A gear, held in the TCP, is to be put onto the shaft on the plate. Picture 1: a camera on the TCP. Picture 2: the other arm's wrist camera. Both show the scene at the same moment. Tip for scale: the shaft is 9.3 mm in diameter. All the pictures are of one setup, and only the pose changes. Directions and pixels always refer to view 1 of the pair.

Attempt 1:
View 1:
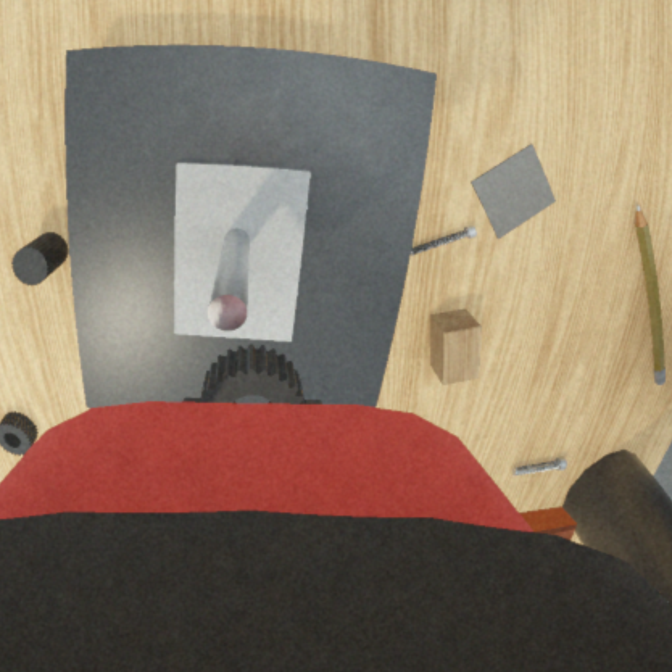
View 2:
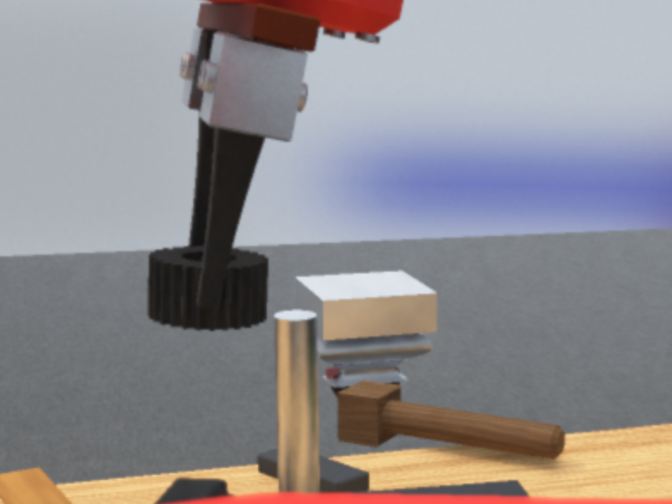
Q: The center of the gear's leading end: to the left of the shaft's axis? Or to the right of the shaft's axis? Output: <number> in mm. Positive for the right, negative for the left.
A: 6.9
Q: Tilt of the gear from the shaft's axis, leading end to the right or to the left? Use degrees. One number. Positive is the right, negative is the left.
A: -1
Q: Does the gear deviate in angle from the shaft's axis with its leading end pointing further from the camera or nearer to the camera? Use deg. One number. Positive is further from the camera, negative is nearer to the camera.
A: 3
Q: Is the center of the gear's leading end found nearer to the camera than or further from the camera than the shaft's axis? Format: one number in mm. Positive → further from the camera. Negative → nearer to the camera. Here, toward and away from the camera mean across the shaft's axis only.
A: 19.1
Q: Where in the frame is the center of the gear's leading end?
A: (252, 388)
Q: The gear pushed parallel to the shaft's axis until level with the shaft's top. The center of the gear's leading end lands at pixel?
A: (252, 384)
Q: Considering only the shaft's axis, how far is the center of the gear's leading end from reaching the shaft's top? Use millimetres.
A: 2.1 mm

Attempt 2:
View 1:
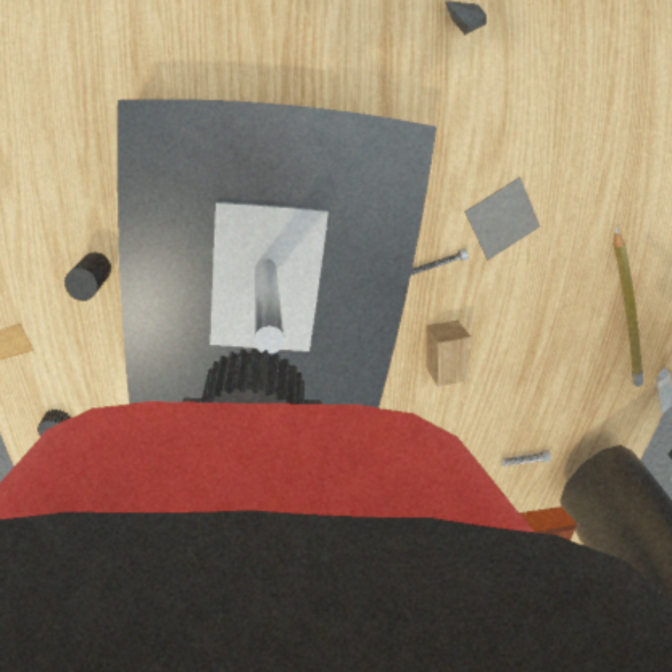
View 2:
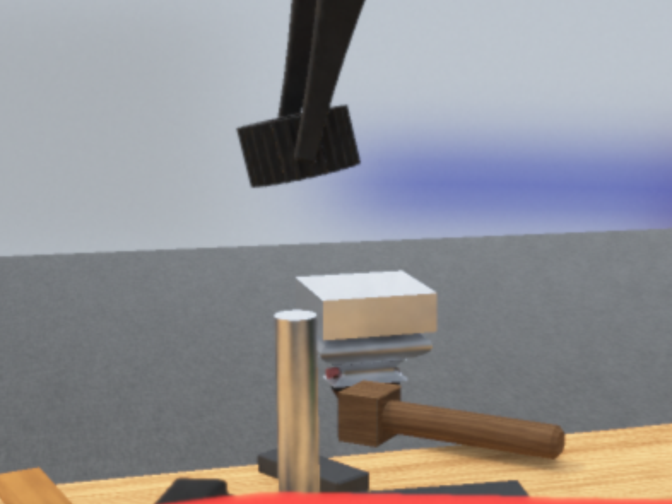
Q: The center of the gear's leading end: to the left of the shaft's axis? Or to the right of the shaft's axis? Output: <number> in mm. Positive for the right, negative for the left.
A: -4.0
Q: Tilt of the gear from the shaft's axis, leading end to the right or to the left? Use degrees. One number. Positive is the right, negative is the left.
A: 5
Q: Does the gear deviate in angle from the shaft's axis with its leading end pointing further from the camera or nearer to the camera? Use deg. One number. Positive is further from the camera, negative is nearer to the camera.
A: -12
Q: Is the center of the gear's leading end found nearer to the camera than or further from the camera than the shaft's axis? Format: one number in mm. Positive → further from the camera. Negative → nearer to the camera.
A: -3.9
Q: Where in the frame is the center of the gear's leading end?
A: (255, 385)
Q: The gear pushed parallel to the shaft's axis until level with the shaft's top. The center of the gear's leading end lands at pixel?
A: (255, 329)
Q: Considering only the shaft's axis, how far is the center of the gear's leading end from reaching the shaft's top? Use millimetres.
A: 30.4 mm

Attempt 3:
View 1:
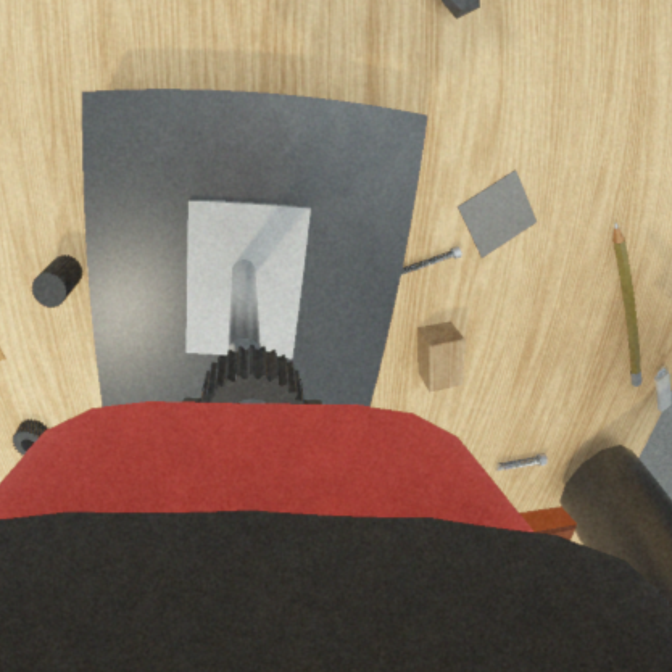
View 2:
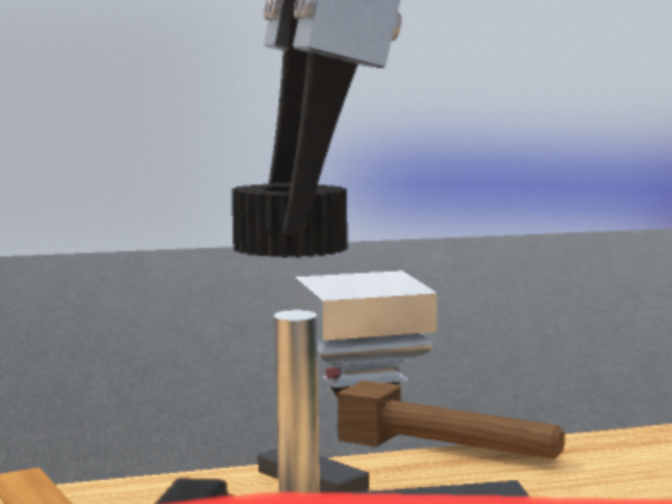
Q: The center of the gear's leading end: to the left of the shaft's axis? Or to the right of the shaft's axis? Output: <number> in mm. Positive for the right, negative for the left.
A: 2.0
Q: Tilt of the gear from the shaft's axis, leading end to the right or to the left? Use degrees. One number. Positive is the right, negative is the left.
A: 2
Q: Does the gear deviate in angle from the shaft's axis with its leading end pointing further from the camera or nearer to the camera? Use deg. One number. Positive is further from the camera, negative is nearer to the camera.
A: 0
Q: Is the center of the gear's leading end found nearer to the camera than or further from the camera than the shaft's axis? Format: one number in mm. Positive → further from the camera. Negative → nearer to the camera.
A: 1.0
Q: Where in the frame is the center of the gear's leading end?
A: (252, 387)
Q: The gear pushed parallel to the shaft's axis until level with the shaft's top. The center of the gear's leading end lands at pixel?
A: (251, 356)
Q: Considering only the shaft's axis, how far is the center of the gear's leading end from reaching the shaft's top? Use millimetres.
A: 15.3 mm
